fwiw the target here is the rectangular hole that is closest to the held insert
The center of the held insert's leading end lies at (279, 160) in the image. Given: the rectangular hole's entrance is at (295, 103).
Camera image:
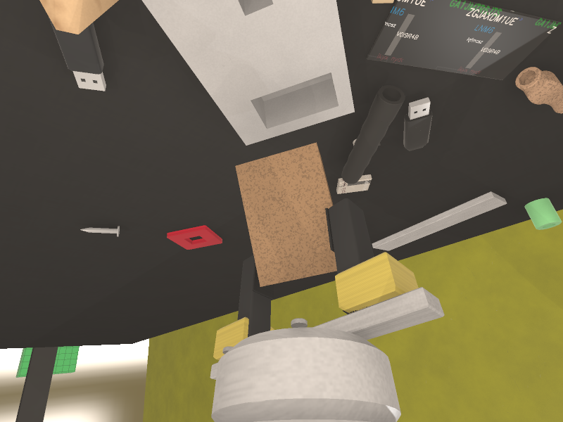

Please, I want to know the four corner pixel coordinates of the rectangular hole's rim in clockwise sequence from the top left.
(250, 100), (331, 72), (338, 106), (266, 128)

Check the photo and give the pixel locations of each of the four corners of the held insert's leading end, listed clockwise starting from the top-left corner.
(235, 165), (316, 142), (320, 155), (249, 175)

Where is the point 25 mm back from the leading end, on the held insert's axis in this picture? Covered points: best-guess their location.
(291, 209)

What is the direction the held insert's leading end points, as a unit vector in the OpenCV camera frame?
[-0.22, -0.97, 0.15]

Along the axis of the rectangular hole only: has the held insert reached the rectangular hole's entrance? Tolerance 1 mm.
No

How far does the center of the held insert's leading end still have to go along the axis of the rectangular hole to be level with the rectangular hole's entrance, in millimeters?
26.9 mm

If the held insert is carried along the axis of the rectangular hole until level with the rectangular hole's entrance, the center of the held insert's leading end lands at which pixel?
(274, 119)

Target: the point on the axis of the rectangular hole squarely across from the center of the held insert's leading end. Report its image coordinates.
(303, 145)

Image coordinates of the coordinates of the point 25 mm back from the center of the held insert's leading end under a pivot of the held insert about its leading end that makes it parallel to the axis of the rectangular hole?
(285, 205)

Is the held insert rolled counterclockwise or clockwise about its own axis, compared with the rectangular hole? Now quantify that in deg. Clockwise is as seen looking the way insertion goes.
3° clockwise

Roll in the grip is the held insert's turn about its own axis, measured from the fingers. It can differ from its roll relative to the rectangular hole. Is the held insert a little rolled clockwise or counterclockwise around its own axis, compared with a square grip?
Clockwise

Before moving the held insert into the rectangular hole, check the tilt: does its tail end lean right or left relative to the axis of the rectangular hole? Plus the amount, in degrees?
5° right

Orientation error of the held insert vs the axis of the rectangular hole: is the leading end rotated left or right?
Left

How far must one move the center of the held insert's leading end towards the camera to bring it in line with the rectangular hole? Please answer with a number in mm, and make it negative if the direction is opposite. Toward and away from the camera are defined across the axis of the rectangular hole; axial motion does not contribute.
8.5

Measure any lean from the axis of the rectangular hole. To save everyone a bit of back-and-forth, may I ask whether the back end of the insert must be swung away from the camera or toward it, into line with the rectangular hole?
Toward

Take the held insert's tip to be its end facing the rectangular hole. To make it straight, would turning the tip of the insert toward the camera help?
No

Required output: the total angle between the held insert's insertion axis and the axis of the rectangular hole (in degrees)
19

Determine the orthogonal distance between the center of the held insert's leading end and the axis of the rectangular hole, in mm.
14.7
